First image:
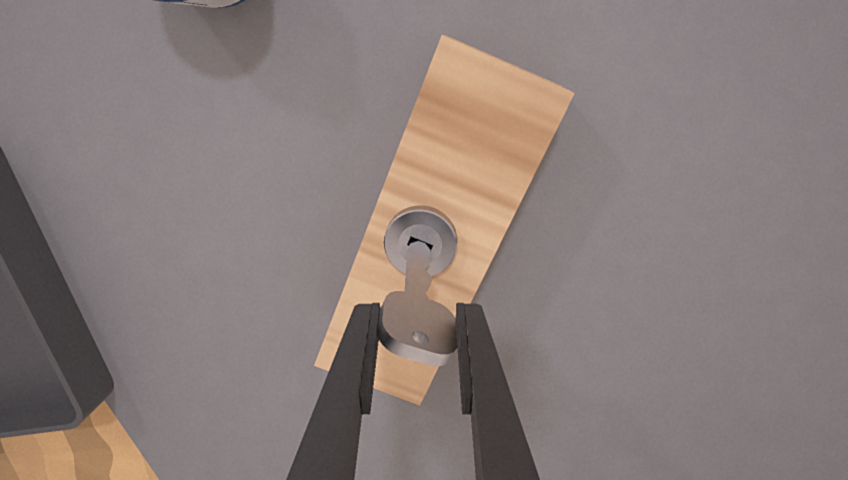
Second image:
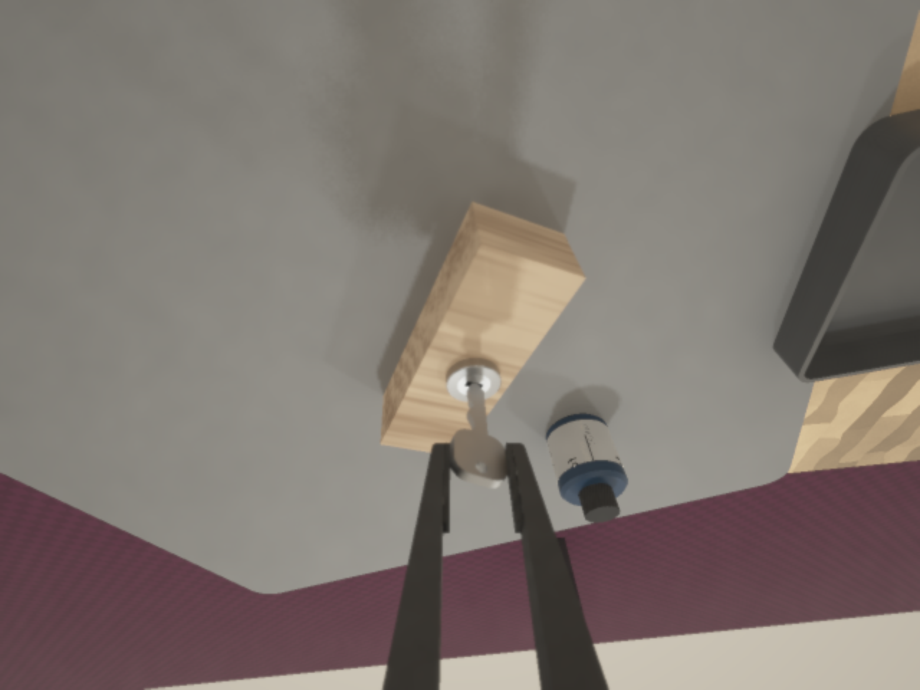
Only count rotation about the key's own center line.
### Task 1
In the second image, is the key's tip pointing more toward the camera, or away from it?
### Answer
away
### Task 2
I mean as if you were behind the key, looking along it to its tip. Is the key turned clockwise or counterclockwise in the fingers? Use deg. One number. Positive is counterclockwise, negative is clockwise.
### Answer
-22
